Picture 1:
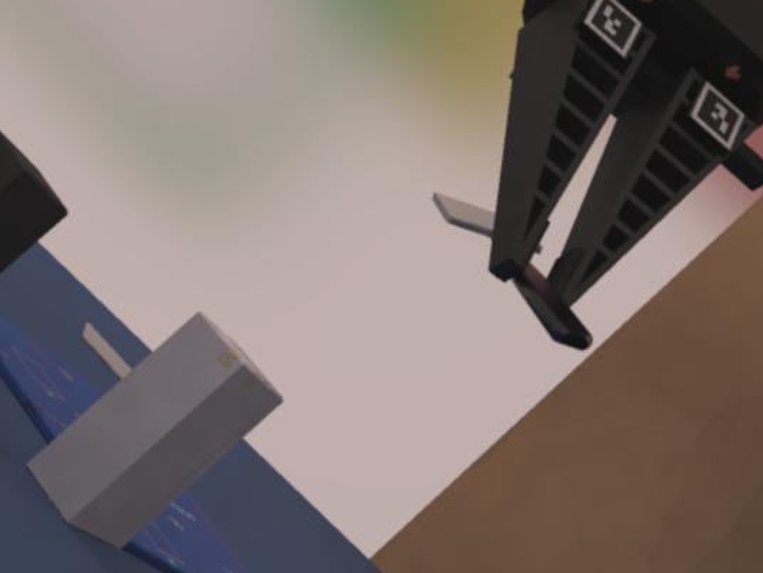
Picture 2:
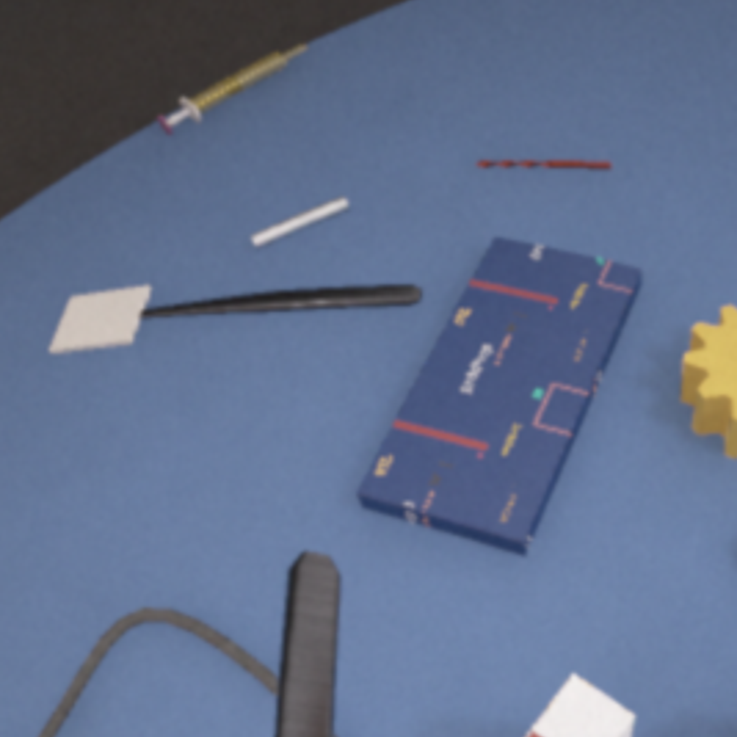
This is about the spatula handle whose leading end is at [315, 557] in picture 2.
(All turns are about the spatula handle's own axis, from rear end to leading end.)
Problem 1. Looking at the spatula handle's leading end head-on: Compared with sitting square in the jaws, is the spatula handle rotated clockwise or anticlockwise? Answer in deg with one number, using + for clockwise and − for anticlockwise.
-20.8

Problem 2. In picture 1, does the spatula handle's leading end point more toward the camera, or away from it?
toward

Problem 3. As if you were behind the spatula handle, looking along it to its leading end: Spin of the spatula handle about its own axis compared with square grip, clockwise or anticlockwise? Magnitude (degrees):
20.8° clockwise

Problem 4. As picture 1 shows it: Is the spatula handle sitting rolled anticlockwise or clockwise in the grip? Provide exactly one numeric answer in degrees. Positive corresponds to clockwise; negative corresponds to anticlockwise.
-20.8

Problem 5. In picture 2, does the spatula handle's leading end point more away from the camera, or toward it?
away

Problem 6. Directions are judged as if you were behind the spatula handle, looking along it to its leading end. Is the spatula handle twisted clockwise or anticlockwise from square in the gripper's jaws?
clockwise
